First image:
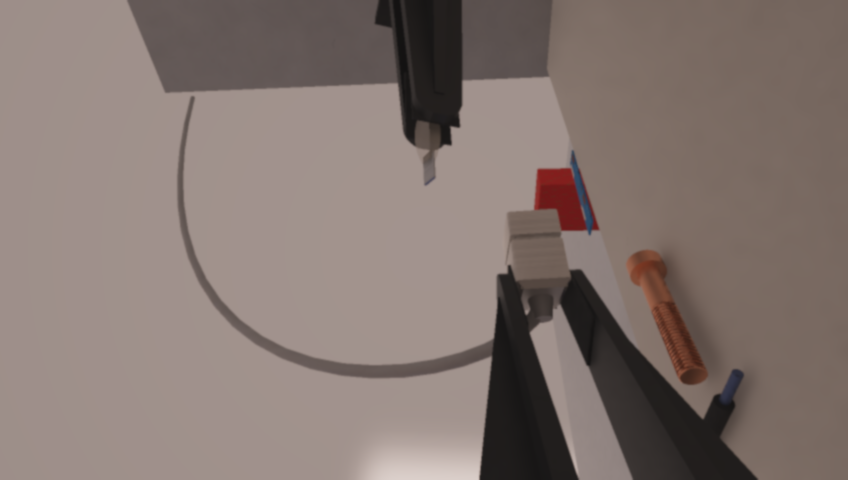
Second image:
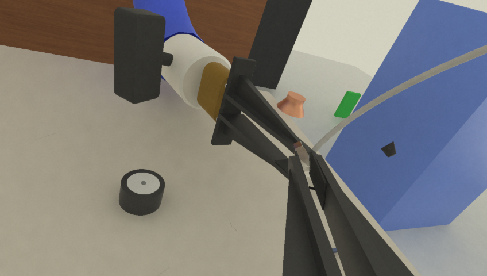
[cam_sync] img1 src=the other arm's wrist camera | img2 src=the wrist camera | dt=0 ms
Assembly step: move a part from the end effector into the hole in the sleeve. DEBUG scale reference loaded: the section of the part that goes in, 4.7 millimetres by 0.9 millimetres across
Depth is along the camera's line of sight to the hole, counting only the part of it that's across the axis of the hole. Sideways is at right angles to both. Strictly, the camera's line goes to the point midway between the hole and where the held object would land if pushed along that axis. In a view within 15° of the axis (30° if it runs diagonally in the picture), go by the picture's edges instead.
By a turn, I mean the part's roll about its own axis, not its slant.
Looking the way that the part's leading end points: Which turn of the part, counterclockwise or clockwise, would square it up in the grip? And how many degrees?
22 degrees clockwise
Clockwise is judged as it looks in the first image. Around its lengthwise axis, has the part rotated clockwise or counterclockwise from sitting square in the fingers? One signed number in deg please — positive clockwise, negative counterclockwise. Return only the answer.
+22
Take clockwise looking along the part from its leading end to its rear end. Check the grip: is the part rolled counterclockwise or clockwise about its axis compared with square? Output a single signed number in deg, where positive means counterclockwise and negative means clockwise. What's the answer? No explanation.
-22
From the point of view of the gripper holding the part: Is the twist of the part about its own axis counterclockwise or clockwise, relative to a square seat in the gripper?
counterclockwise
